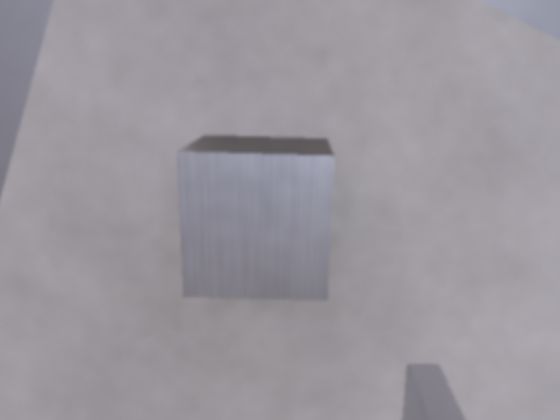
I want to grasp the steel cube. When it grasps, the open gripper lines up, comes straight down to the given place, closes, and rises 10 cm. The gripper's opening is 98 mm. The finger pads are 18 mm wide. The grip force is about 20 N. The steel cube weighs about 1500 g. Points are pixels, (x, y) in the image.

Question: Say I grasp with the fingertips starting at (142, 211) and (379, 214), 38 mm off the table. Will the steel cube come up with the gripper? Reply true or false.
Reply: true
